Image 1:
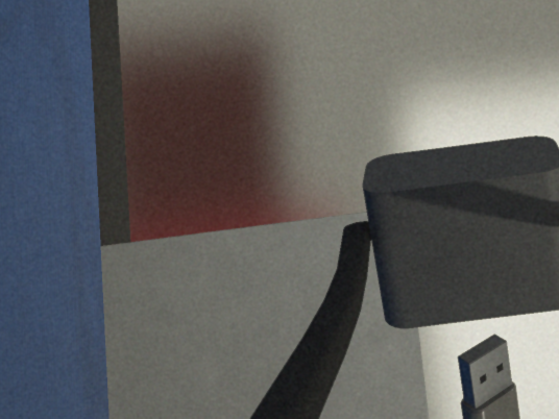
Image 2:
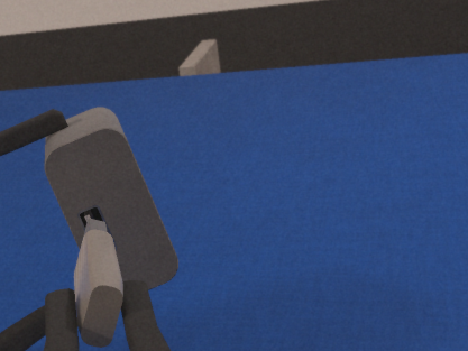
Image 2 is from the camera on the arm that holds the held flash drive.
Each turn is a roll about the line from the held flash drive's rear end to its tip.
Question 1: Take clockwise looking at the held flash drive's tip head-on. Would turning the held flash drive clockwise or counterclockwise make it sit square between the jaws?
clockwise
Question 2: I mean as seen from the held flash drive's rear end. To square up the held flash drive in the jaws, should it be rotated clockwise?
no
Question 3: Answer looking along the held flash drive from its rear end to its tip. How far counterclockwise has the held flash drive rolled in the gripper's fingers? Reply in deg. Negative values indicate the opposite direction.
-22
